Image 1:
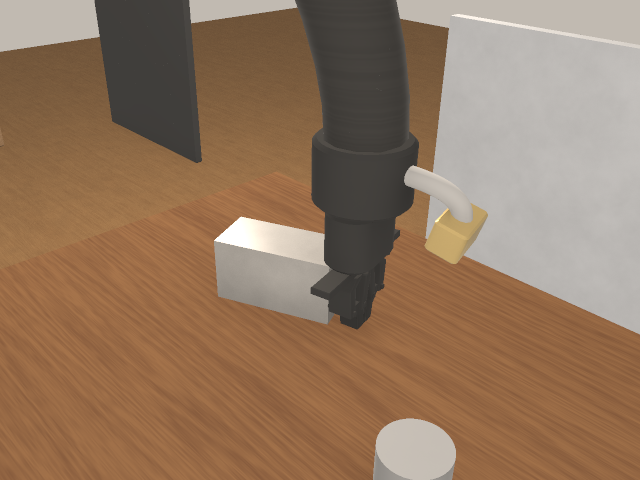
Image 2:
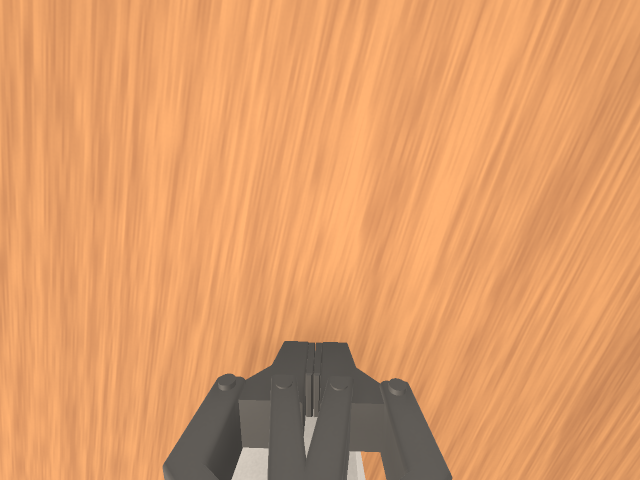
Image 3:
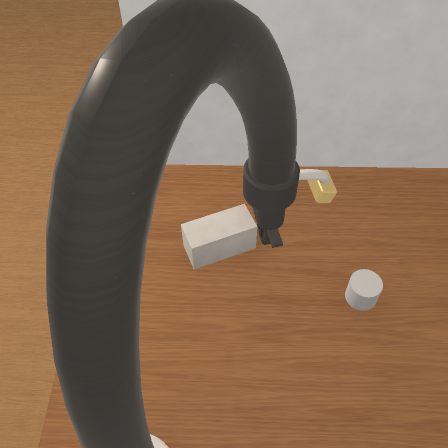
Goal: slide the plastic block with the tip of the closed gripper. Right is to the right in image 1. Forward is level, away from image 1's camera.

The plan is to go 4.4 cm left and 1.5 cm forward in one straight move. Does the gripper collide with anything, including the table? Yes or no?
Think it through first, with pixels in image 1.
Path of the gripper's tip: (355, 319) to (300, 308)
Height above the table: 0.4 cm to 0.4 cm
After 0.7 cm, a finger hits the plastic block at (328, 293).
Answer: Yes
